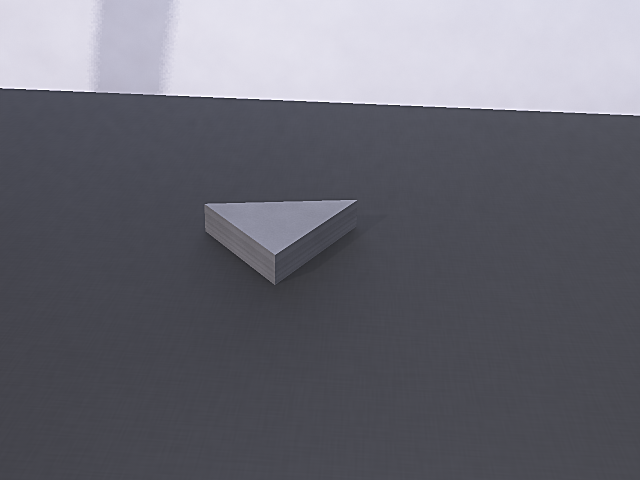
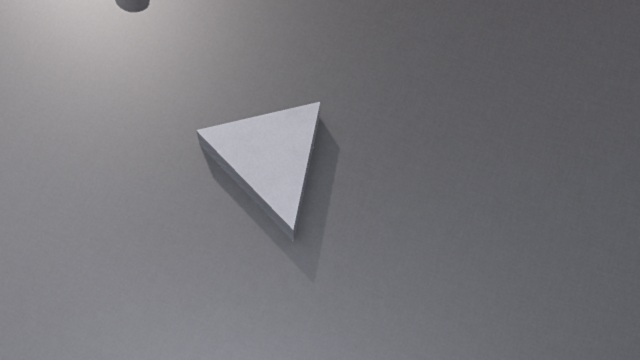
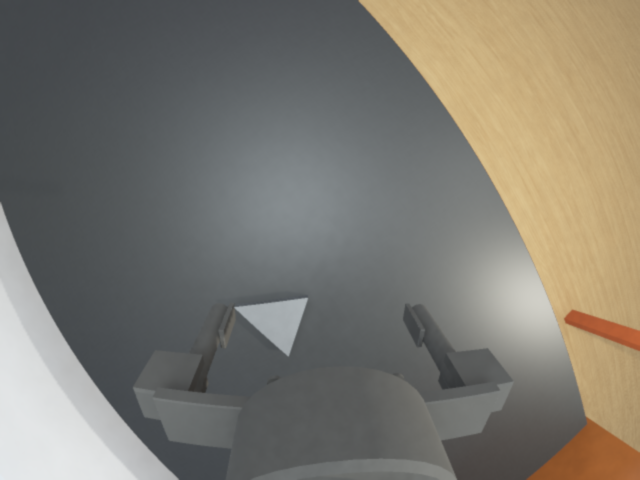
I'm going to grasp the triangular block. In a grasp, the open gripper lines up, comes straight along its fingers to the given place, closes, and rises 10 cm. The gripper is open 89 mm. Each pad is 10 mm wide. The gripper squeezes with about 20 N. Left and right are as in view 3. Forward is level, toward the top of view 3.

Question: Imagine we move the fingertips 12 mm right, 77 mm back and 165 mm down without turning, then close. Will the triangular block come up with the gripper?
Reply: No.

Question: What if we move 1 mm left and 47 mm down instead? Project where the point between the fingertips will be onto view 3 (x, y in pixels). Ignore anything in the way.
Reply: [315, 294]

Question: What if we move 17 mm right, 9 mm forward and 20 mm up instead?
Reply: [360, 304]

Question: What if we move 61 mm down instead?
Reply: [315, 290]

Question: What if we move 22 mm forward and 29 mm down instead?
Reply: [318, 264]

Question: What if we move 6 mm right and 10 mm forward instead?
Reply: [332, 293]

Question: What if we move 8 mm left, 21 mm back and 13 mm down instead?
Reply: [305, 342]

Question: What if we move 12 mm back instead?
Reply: [320, 334]

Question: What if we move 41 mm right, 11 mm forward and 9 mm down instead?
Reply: [393, 287]
